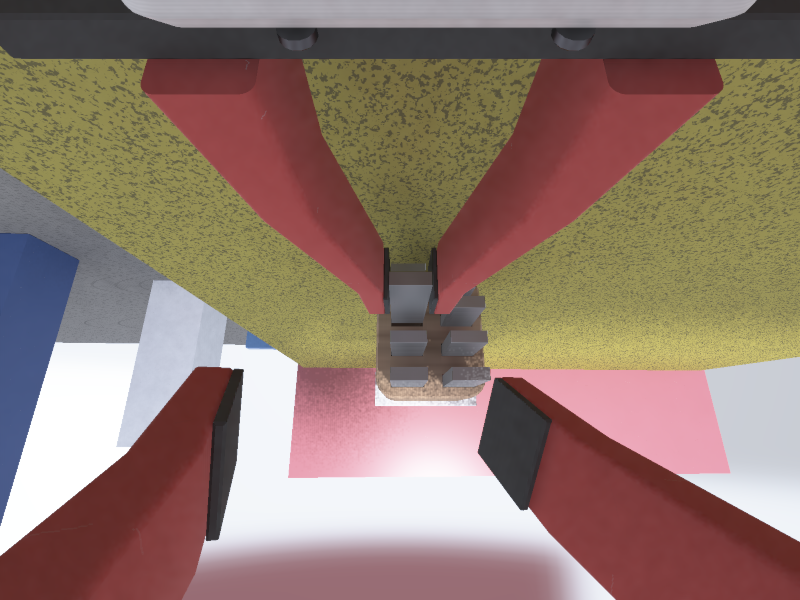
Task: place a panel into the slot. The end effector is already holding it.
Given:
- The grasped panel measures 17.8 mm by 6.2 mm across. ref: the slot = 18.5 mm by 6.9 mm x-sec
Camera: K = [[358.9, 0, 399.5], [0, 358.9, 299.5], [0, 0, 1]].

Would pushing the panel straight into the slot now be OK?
Yes. It's lined up and straight, so push it straight in.
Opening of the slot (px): x=407, y=320
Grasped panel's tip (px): x=407, y=317
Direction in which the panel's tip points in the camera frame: [0.00, 0.31, 0.95]
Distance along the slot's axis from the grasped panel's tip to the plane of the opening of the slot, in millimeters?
Hard to tell when looking along the axis: roughly 2 to 25 mm. A side view would settle it.
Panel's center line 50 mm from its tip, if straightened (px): x=409, y=288
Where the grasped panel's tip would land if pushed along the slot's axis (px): x=406, y=320
